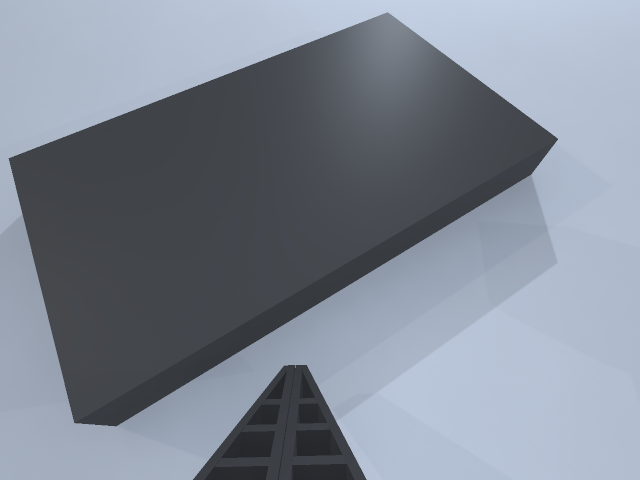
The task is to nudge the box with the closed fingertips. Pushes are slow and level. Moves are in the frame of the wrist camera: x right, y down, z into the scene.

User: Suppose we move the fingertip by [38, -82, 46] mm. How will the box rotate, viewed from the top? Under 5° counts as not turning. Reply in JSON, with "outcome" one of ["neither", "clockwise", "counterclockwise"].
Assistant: {"outcome": "counterclockwise"}

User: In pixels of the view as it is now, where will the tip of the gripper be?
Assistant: [383, 168]

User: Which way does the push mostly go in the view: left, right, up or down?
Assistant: up

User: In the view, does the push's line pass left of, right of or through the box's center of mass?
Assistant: Right of it

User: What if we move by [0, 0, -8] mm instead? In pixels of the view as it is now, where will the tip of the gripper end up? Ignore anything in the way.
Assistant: [294, 388]
